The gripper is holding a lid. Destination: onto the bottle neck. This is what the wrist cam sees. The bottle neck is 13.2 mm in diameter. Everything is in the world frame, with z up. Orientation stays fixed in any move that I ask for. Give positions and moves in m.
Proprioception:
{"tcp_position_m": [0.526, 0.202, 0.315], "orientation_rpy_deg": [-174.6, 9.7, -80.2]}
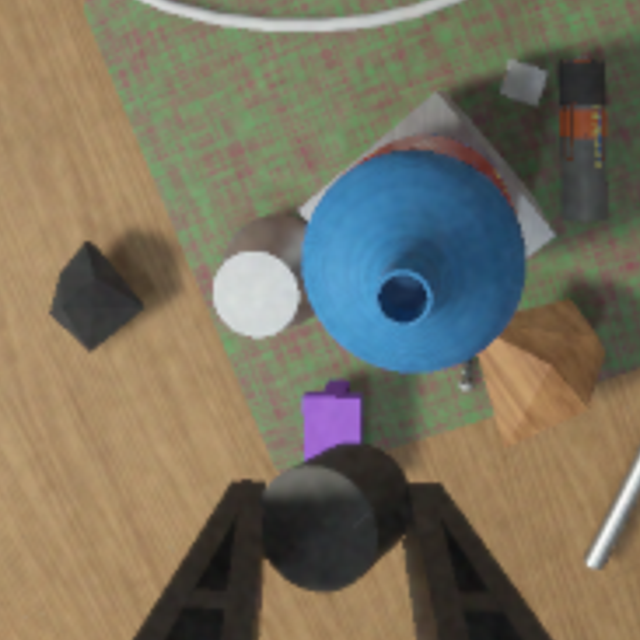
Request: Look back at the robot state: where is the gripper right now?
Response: [0.526, 0.202, 0.315]
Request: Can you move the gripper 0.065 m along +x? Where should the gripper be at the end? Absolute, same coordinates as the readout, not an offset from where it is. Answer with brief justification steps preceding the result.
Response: Now at [0.526, 0.202, 0.315]
Move by [0.065, 0.000, 0.000]
x: 0.526 + 0.065 = 0.591
y: 0.202 + 0.000 = 0.202
z: 0.315 + 0.000 = 0.315
Answer: [0.591, 0.202, 0.315]
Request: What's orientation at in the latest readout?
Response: [-174.6, 9.7, -80.2]
